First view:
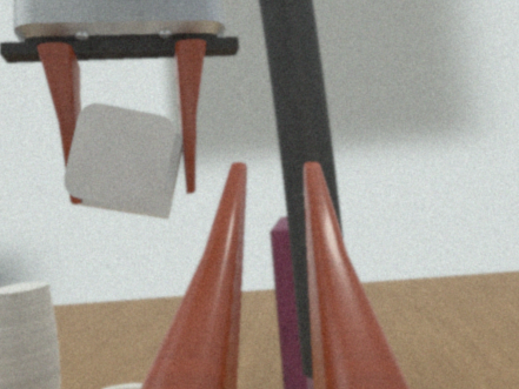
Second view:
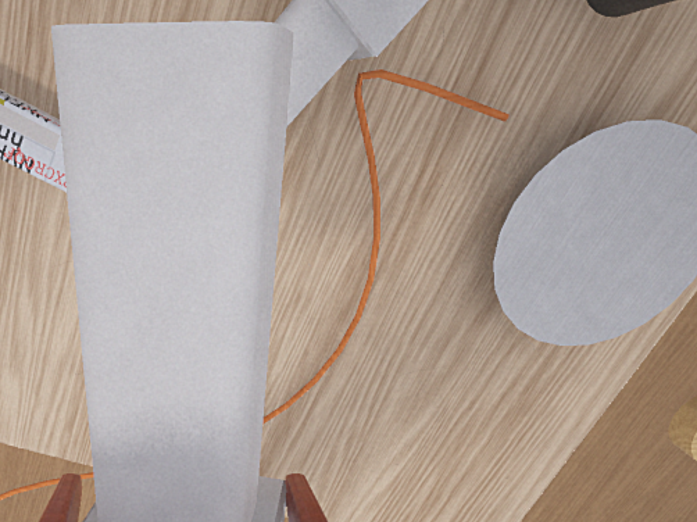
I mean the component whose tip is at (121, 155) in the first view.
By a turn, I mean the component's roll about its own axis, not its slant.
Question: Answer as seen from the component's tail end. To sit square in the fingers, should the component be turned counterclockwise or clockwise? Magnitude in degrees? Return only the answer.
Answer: clockwise, 15°
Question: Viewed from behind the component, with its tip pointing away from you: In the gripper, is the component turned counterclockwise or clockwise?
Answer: counterclockwise
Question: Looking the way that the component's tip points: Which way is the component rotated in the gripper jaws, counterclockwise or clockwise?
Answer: counterclockwise
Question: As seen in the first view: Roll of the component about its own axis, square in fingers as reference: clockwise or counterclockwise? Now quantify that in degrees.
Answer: clockwise, 15°
